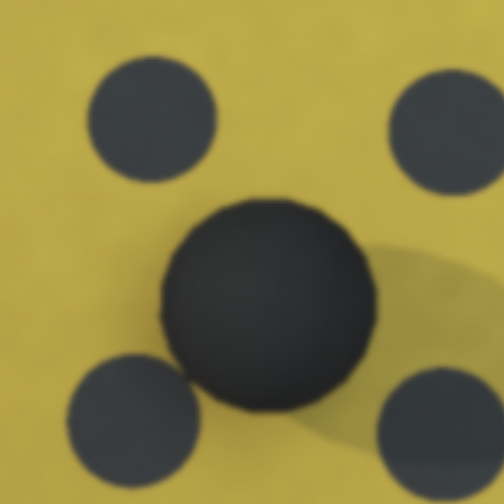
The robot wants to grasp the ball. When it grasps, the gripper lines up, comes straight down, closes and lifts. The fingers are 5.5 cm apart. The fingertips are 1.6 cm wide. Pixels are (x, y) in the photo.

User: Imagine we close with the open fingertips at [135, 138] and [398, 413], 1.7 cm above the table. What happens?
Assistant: It's held firmly, and lifts cleanly.
